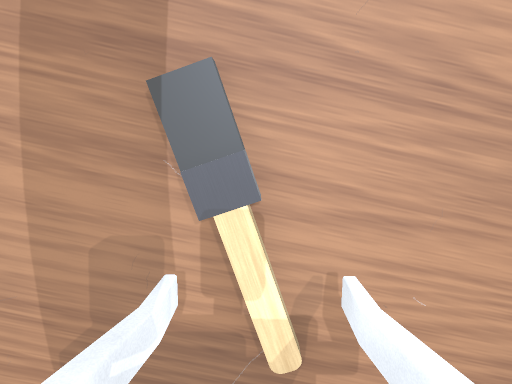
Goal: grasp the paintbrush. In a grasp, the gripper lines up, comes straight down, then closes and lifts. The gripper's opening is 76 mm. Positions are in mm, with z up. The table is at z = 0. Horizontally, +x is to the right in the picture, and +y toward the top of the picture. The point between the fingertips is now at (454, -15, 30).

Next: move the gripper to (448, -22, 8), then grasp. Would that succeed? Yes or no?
Yes

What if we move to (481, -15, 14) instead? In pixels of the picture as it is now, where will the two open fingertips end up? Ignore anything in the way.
(238, 276) and (388, 277)

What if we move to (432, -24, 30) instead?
(130, 308) and (293, 309)

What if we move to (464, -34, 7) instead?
(207, 302) and (349, 304)

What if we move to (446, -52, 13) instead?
(172, 341) and (315, 342)

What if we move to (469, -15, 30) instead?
(208, 290) and (373, 291)

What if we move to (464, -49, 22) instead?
(203, 346) and (354, 347)

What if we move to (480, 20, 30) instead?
(231, 217) and (403, 218)
